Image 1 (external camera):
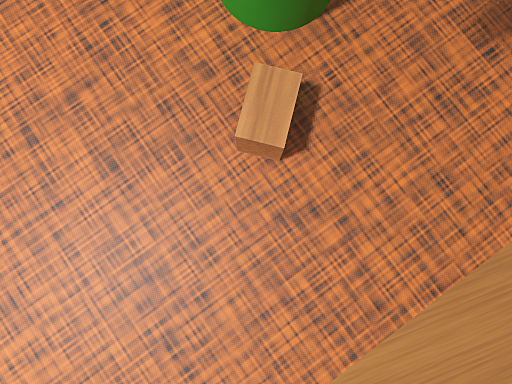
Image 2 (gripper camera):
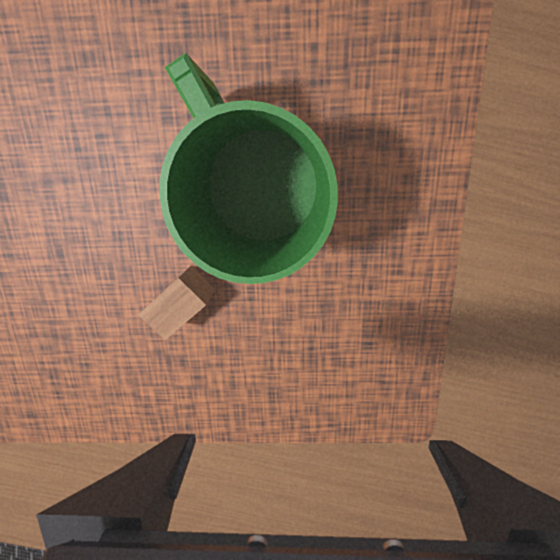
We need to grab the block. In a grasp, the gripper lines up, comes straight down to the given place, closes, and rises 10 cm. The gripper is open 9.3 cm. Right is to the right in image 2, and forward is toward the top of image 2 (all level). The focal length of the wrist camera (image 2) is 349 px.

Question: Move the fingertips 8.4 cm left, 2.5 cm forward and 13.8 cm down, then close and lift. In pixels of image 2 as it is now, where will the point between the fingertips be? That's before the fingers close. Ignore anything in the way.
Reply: (191, 275)

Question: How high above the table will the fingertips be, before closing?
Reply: 1.2 cm

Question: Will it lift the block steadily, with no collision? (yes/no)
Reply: no
